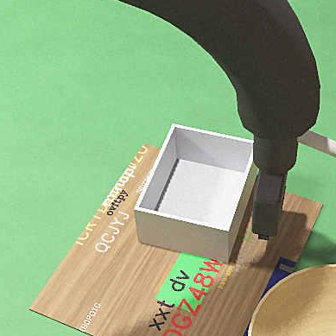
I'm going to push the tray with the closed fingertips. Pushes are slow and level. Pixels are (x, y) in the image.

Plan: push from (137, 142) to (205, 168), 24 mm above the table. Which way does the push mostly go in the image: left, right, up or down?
right

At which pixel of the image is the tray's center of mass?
(199, 194)

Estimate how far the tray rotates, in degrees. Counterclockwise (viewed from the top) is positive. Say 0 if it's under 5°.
-25
